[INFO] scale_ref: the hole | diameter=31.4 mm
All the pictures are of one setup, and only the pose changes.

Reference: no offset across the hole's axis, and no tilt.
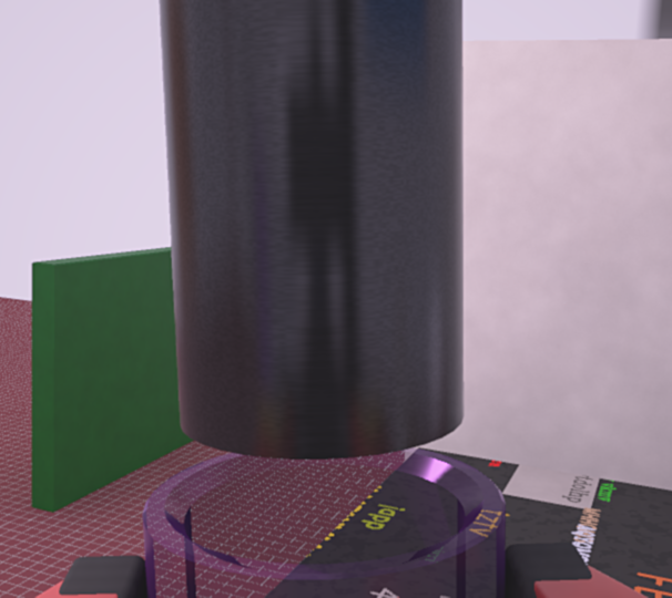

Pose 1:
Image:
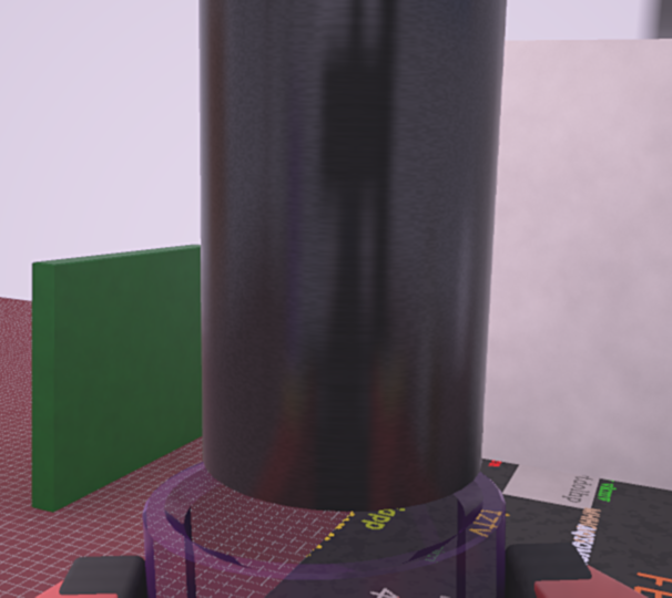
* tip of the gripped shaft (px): [341, 452]
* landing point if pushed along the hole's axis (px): [342, 490]

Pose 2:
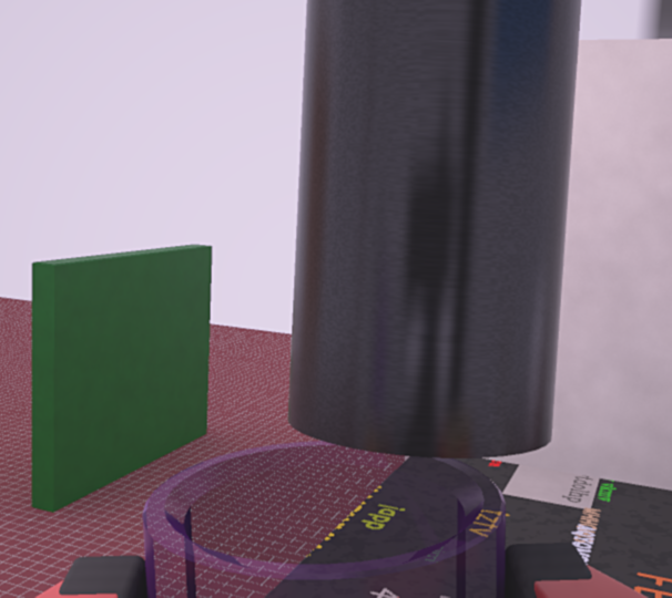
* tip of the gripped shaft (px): [417, 424]
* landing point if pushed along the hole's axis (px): [418, 471]

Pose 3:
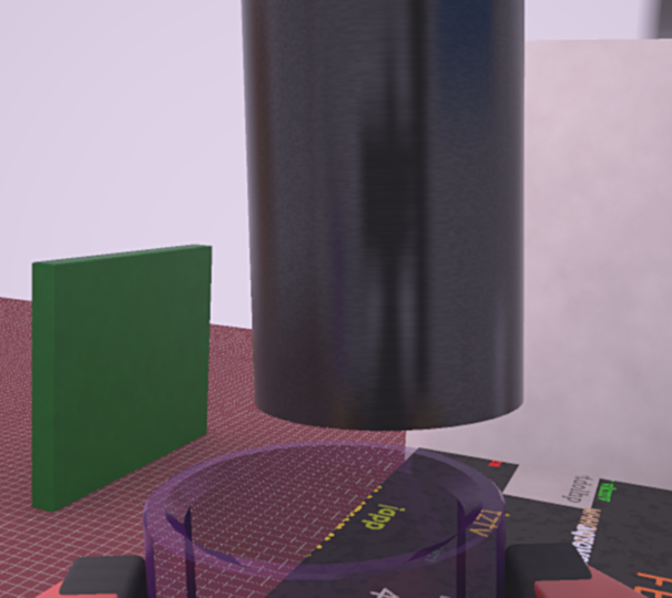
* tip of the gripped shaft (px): [387, 395]
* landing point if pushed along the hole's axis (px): [388, 476]

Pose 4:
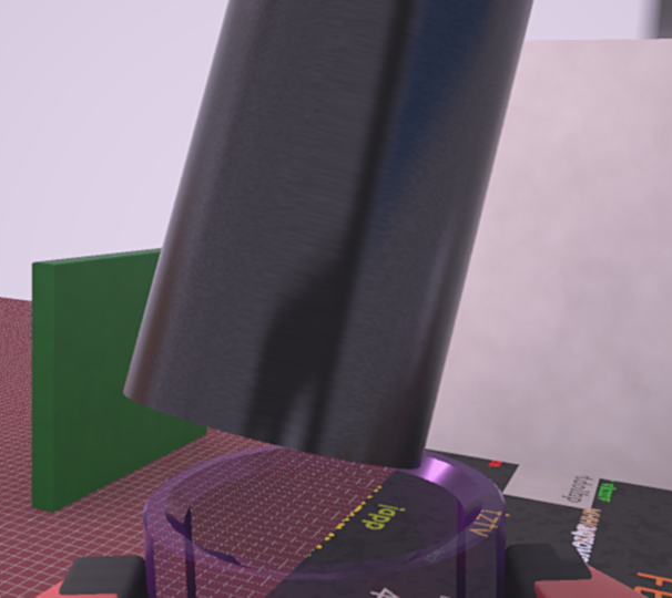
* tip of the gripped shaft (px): [273, 427]
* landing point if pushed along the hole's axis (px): [276, 519]

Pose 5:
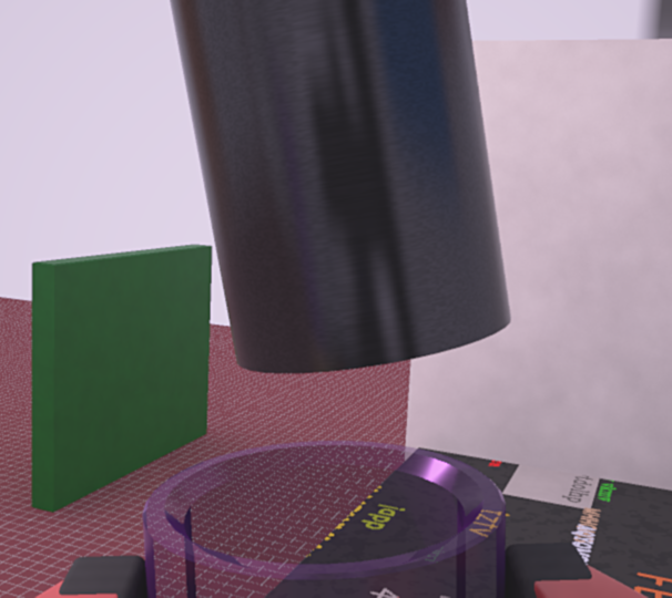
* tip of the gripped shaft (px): [372, 336]
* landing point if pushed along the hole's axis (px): [375, 482]
